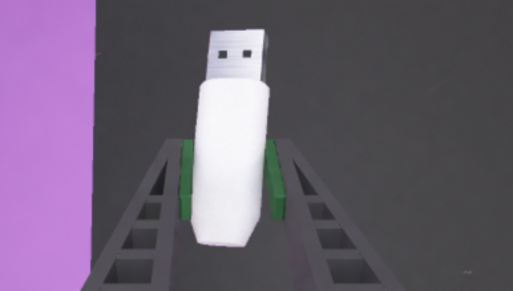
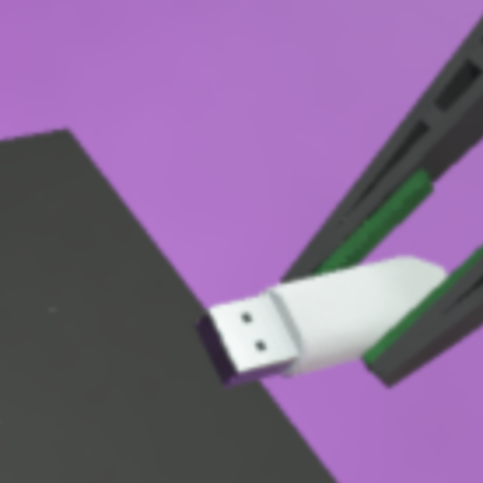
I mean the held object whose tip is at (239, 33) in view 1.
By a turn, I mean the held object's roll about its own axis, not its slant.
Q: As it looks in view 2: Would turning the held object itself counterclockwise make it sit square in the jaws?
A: yes

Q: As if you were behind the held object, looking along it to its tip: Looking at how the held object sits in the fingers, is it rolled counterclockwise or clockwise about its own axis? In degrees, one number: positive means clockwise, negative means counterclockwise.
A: -15

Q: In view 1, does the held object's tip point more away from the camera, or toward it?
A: away
